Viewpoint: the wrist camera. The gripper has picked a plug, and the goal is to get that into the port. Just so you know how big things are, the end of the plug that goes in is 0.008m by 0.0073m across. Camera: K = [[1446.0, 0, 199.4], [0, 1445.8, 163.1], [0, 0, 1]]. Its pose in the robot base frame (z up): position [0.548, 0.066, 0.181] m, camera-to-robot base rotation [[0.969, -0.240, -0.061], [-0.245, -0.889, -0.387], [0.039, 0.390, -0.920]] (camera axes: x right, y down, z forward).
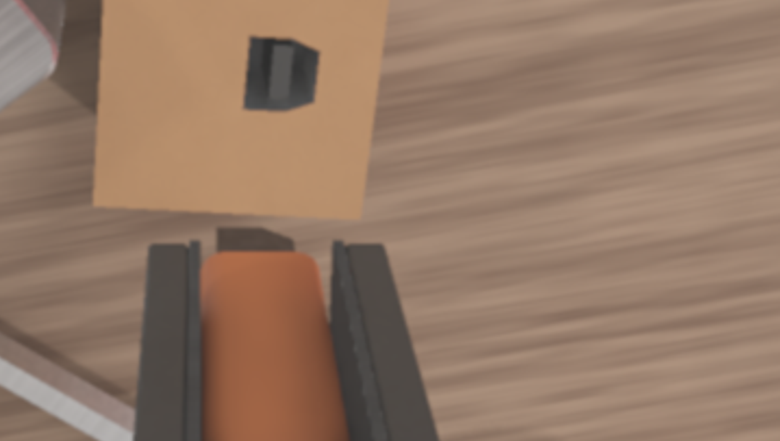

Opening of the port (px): (281,75)
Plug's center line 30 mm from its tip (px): (268,436)
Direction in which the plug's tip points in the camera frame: [0.00, -0.37, 0.93]
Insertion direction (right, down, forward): [-0.04, -0.39, 0.92]
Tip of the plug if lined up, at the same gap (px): (310,182)
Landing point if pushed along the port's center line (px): (235,146)
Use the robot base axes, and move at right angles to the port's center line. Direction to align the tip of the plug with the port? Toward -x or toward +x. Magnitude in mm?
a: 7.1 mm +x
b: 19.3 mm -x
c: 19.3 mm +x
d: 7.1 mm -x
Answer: a
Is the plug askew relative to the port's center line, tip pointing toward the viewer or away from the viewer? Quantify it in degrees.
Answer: Away, 2°
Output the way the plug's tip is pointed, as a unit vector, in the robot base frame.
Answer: [0.03, -0.03, -1.00]
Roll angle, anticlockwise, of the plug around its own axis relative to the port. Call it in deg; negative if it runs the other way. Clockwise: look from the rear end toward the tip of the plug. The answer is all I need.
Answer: 4
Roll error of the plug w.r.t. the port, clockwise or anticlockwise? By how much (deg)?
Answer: Anticlockwise, 4°
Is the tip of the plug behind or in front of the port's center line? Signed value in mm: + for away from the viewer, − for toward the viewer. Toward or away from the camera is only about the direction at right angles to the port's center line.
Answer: 7.2
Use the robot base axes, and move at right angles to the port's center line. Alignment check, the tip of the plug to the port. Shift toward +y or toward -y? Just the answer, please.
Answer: +y
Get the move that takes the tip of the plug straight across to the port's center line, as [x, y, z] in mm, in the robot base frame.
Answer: [7.1, 7.0, 0.0]
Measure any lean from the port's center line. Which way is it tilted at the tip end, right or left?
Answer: right
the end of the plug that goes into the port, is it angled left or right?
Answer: right
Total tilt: 3°
